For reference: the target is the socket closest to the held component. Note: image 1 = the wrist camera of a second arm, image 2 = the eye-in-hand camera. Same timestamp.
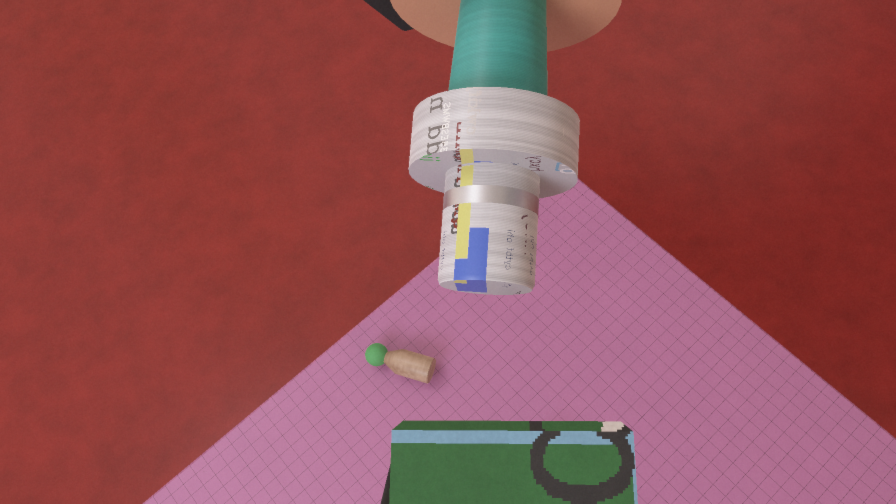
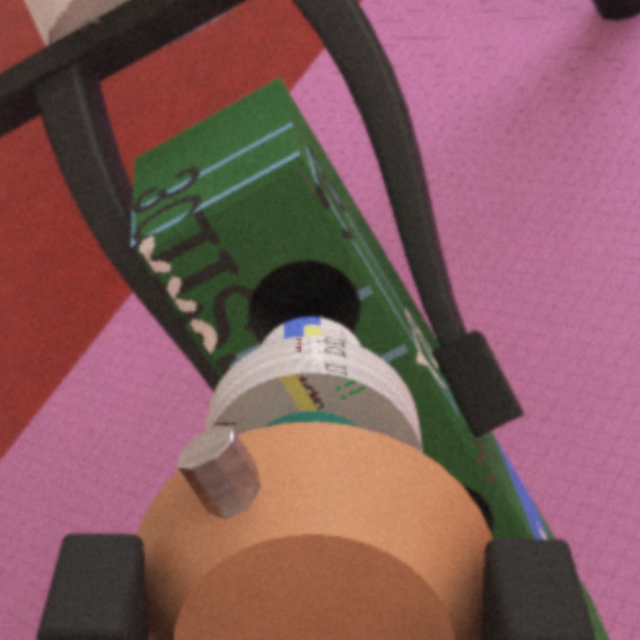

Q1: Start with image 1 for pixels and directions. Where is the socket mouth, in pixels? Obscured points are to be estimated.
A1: (490, 429)

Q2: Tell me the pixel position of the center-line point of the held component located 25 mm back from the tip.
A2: (493, 165)

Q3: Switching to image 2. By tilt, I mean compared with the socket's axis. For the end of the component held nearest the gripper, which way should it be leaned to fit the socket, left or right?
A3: right

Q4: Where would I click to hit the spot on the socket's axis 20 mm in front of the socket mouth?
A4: (315, 364)

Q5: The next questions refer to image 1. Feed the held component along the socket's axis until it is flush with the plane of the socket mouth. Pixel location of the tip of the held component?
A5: (486, 428)

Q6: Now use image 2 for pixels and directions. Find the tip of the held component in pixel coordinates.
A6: (311, 363)

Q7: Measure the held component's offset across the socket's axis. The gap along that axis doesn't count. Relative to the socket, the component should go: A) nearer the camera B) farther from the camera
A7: B

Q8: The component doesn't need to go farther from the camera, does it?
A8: Yes, it does.

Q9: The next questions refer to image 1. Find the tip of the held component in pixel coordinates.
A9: (485, 287)

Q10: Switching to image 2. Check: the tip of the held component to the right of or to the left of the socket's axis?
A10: left

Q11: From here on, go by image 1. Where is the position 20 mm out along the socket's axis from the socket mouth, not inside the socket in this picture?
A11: (489, 325)

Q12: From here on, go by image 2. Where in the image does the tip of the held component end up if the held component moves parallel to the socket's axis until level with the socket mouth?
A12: (296, 292)

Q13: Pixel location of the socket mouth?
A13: (304, 311)

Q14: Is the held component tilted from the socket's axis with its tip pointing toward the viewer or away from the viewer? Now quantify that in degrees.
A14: 3° away

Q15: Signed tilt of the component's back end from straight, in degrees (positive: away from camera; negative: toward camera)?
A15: -3°

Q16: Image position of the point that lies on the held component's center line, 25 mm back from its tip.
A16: (311, 439)

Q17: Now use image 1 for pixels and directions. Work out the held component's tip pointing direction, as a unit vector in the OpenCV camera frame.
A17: [-0.07, 0.98, -0.20]
